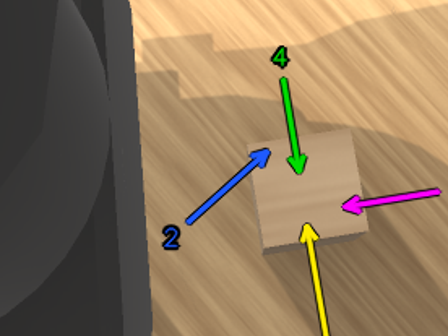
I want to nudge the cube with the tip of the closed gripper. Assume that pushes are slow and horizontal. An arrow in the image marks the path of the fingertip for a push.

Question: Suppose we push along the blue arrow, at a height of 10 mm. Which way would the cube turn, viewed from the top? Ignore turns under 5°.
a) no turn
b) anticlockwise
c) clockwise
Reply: c
